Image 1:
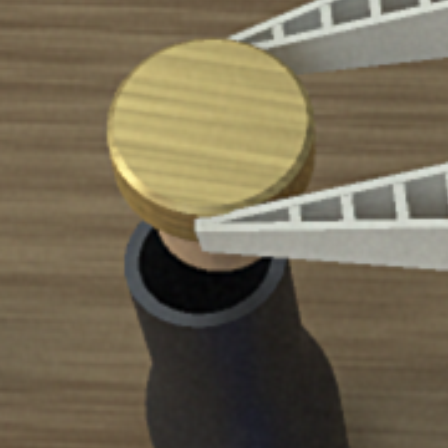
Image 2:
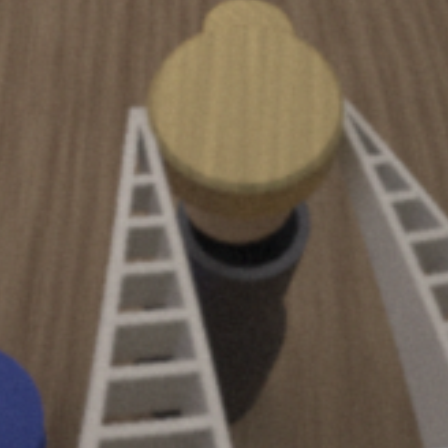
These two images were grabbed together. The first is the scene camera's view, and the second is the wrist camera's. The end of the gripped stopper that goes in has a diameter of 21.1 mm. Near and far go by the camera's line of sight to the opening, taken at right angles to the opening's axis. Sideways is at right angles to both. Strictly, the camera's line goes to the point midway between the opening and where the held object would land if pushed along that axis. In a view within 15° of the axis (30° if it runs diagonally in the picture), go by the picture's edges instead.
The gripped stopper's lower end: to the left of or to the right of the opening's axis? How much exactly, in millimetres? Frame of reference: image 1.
Right, 4.0 mm
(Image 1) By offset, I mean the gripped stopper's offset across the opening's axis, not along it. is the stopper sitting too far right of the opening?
yes
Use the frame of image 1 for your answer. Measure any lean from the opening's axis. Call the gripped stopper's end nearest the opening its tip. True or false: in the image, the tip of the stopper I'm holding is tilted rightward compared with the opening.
False
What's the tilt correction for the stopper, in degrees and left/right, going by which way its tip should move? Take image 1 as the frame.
3° right
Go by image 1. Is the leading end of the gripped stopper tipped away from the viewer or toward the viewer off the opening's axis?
Away
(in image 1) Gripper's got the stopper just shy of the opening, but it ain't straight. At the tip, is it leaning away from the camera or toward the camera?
Away
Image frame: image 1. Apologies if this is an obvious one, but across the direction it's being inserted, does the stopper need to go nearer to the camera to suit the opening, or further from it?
further
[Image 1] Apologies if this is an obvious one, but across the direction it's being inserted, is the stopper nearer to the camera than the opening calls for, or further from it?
nearer
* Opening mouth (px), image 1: (205, 257)
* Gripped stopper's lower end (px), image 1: (221, 213)
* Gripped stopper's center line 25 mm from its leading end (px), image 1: (211, 130)
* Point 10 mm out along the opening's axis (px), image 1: (196, 222)
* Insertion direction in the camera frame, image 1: [0.03, 0.53, 0.84]
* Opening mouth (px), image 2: (243, 218)
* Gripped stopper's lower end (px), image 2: (238, 189)
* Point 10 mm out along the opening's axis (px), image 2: (251, 190)
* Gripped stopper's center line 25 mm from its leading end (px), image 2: (245, 109)
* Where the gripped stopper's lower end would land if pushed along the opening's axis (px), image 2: (225, 243)
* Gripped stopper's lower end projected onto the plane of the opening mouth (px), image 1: (236, 277)
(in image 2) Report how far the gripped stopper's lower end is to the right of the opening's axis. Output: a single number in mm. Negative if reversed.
-2.2
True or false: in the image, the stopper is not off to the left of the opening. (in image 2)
False
